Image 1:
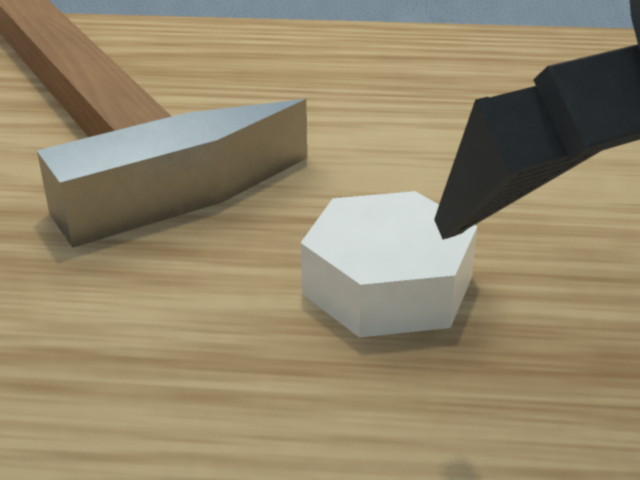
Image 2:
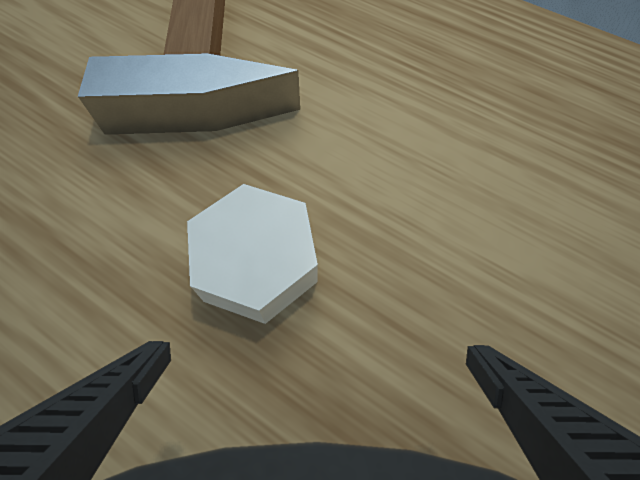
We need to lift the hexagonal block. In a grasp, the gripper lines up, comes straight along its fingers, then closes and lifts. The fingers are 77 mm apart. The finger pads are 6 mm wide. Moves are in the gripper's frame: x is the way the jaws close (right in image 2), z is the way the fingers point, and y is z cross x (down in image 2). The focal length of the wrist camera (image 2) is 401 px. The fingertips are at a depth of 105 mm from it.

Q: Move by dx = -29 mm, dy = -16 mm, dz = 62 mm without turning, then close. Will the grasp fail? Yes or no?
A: No

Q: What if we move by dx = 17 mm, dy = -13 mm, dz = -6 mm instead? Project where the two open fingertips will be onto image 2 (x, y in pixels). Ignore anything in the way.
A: [227, 317] and [550, 321]
